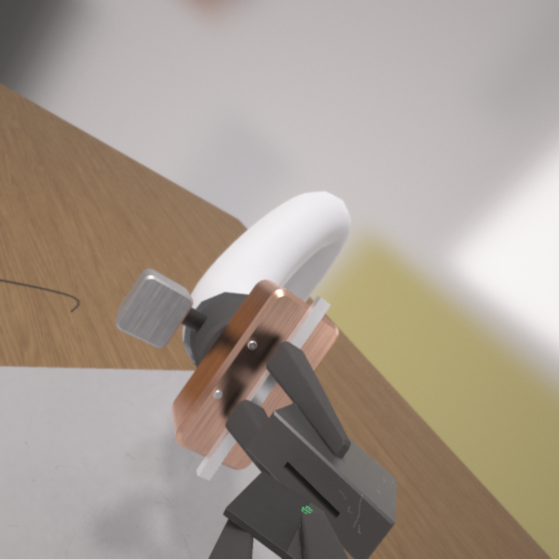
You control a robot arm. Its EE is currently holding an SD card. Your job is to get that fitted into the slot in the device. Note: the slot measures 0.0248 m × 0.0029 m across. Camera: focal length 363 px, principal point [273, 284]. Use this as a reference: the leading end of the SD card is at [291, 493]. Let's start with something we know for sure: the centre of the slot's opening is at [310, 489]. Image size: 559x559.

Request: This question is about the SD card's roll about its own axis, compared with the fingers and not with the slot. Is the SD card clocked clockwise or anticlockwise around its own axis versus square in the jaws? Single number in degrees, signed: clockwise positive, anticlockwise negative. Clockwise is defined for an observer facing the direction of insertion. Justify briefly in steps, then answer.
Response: Across its leading end, its midline runs from [261, 473] to [323, 514]
Square in the fingers, that would run from [258, 490] to [327, 496]
So it's rolled about 27° clockwise
So: +27
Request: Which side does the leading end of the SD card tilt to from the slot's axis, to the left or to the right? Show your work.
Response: Leading end at [291, 493]
30 mm back along its center line: [264, 535]
If it were straight, that would be at [260, 531]
The difference has a component of 4.5 px to the right
At about 3.63 px/mm, that's 4.5 / 3.63 = 1.2 mm
Its rear end leans asin(1.2 / 30) = 2° that way, so its leading end points to the left
So: left
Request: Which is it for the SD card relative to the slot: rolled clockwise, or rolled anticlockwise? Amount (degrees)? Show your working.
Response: Across its leading end, its midline runs from [261, 473] to [323, 514]
Matched to the slot, that would run from [265, 467] to [319, 521]
So it's rolled about 11° anticlockwise
So: anticlockwise, 11°
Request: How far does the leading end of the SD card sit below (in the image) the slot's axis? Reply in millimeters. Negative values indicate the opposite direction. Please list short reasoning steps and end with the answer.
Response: Leading end at [291, 493], slot at [310, 489]
Gap along the axis ≈ 12.5 mm
Pushed straight in, it lands at [300, 482]
Its miss has a component of 6.3 px toward the top of the picture
Scale that way ≈ 2.98 px/mm
Offset = 6.3 / 2.98 = 2.1 mm
So: -2.1
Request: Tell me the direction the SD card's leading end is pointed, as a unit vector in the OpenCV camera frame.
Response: [0.28, 0.18, 0.94]
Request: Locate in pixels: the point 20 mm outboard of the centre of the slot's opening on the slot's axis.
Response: [296, 509]
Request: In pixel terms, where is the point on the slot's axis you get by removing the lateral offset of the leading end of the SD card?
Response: [302, 501]
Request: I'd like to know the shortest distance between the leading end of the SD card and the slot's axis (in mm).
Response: 4.2 mm
